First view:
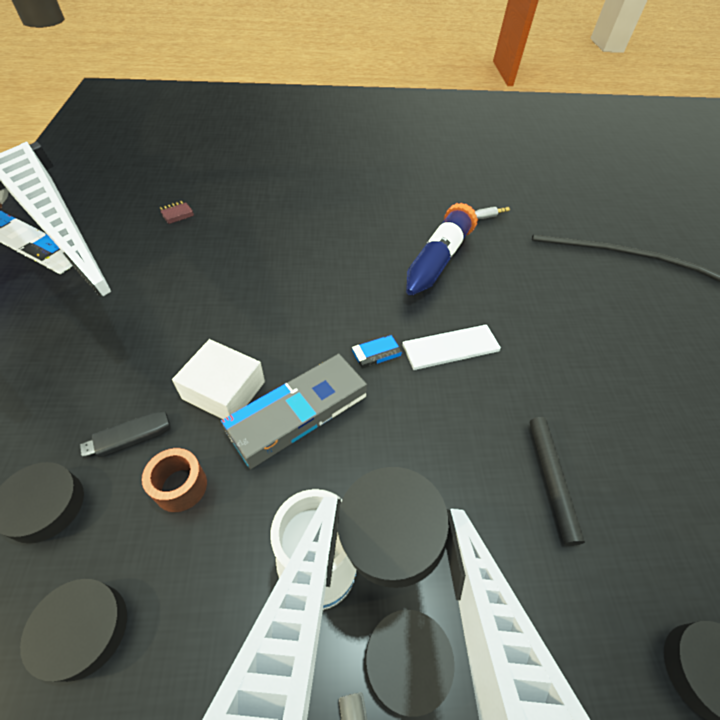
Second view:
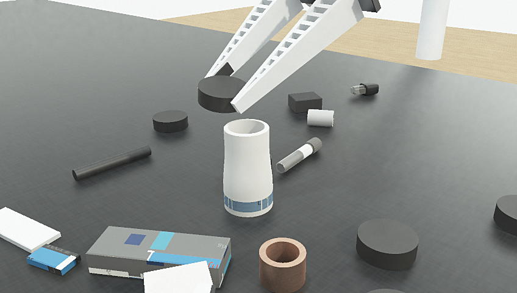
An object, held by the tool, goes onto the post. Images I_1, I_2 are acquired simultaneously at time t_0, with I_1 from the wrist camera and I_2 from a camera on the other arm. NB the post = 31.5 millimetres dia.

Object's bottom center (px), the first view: (394, 530)
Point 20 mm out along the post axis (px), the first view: (311, 512)

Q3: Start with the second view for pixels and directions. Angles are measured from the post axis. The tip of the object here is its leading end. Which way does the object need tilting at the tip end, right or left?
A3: Right

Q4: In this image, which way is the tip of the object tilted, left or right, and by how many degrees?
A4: Left, 6 degrees
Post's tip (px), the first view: (313, 530)

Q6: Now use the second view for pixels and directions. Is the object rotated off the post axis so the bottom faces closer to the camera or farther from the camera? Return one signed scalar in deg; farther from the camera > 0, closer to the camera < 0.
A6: 9

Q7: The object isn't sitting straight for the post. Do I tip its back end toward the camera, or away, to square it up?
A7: Away
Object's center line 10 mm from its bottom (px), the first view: (392, 520)

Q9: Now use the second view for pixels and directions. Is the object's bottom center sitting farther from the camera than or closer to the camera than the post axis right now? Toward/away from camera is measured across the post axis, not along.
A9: Farther

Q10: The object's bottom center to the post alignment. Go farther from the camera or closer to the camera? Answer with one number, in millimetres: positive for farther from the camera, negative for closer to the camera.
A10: -24.3
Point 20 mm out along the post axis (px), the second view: (245, 99)
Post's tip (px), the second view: (246, 126)
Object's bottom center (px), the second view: (223, 101)
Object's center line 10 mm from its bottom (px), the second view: (223, 88)
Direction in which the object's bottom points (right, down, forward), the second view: [-0.09, 0.83, 0.54]
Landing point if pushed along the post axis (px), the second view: (223, 115)
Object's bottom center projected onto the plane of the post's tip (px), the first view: (391, 538)

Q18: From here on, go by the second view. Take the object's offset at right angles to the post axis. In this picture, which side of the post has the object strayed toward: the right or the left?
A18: It has strayed toward the left.

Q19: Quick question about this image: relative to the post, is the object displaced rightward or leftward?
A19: It's displaced leftward.
